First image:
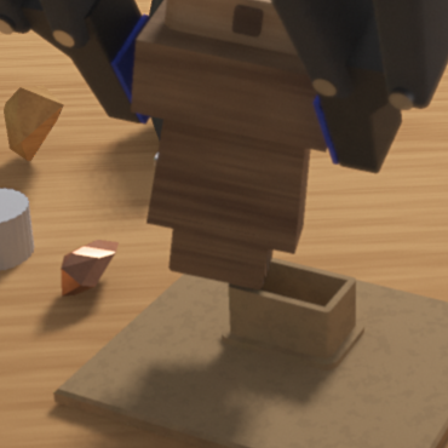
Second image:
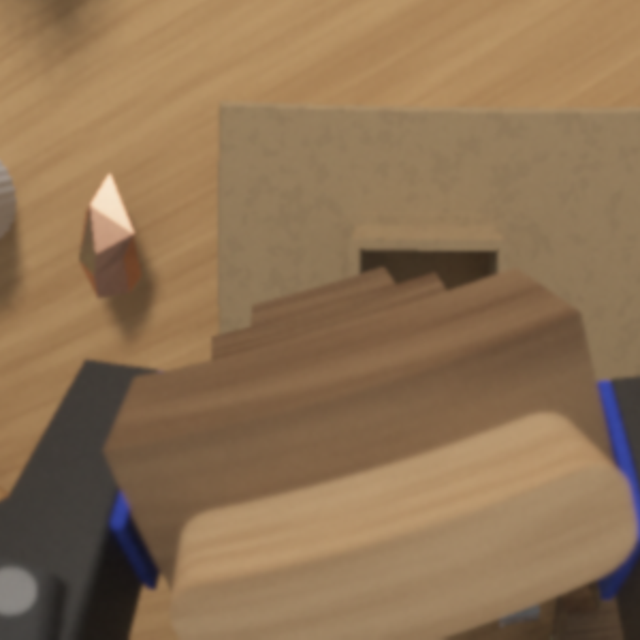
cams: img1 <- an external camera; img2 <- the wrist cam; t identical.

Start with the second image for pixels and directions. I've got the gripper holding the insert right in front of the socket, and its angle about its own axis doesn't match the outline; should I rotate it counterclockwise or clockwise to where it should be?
Rotate it 17° clockwise.

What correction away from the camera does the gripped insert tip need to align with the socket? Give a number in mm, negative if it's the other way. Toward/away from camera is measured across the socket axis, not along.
-5

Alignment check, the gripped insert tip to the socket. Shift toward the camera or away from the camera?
Toward

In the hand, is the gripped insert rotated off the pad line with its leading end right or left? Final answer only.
Left

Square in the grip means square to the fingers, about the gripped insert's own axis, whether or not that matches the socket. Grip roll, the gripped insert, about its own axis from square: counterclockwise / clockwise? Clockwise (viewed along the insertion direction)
Counterclockwise
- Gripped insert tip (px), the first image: (220, 266)
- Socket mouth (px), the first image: (292, 282)
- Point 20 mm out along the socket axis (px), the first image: (291, 205)
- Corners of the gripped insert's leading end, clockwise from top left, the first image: (183, 244), (269, 262), (259, 289), (170, 271)
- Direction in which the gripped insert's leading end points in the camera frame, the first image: [-0.17, 0.85, 0.50]
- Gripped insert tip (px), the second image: (327, 317)
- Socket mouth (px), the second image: (428, 286)
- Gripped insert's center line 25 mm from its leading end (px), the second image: (344, 376)
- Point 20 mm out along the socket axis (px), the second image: (435, 324)
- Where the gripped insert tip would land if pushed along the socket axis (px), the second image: (329, 312)
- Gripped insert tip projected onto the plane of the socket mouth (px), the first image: (221, 277)

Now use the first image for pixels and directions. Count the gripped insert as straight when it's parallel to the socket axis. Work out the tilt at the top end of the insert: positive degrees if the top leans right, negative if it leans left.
+8°

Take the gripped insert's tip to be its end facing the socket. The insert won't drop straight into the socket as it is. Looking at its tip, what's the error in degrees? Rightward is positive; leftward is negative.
-8°
